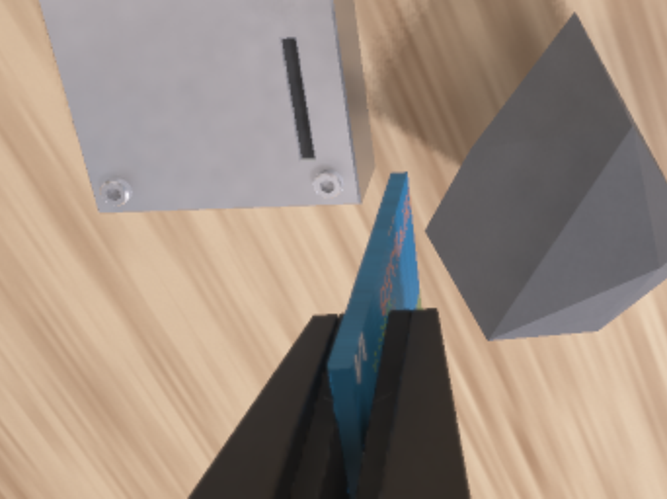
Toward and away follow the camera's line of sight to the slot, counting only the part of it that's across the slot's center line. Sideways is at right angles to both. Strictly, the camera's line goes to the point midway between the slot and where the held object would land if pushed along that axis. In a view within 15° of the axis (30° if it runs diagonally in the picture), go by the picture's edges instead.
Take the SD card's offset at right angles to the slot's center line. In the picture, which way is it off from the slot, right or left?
right
